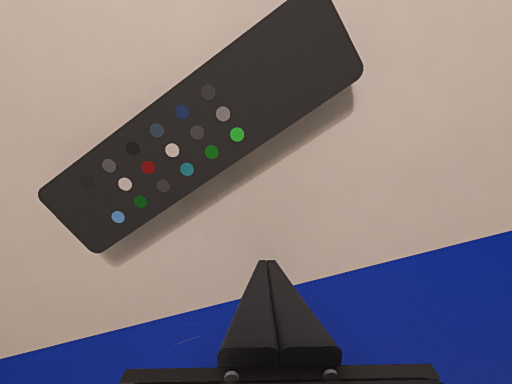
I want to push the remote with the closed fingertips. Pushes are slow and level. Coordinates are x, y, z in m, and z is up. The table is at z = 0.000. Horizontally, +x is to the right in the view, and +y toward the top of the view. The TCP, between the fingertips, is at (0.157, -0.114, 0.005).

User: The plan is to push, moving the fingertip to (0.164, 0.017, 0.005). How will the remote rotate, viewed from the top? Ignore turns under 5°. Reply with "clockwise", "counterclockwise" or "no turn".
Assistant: counterclockwise

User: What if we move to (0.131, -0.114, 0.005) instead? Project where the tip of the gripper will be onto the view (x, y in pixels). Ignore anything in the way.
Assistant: (228, 264)

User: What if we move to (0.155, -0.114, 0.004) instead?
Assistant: (264, 263)
